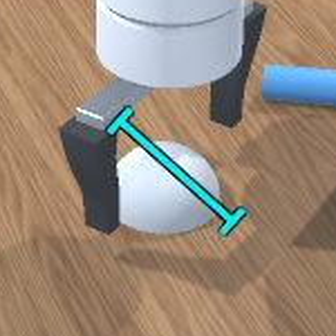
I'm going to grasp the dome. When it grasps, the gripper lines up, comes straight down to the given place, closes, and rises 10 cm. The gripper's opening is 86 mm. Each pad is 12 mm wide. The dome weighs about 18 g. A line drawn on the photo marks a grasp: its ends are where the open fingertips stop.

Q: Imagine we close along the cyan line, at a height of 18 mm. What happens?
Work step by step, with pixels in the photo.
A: Open fingertips: [120, 120] and [232, 221]
Way in: clear.
The fingers overlap it by 7 mm from their tips.
They meet a corner or a slope.
That's too steep for friction to hold.
Answer: It slips out of the fingers as they lift.
